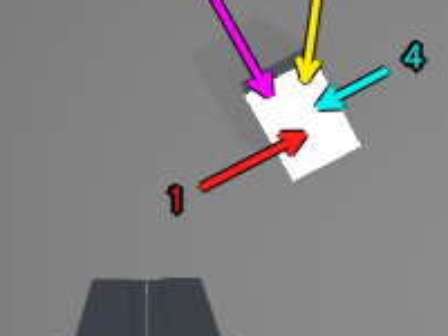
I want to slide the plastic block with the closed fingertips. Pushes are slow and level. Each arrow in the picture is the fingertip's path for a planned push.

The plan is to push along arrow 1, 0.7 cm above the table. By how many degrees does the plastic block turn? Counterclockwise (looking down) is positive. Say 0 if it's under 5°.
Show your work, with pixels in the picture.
The push goes from (202, 187) to (302, 135).
In the picture, it goes mostly right.
The center of mass is at (300, 113).
The push's line passes below the center of mass.
Pushing right, below the center of mass, turns it counterclockwise.
Answer: 50
